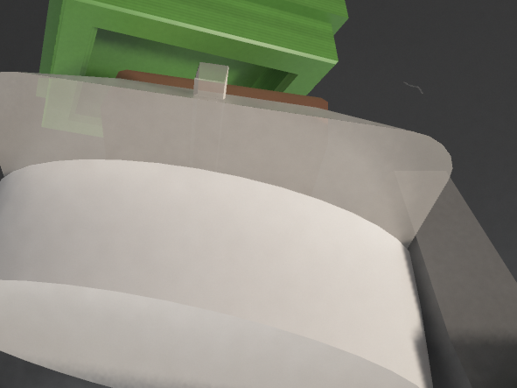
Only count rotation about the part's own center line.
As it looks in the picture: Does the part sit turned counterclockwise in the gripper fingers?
No
